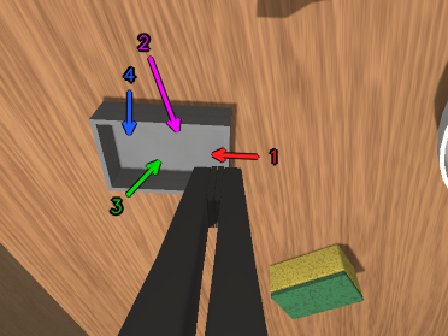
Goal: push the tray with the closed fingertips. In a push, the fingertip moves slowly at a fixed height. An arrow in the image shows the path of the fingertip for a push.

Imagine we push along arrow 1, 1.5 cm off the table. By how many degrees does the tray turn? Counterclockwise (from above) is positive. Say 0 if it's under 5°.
0
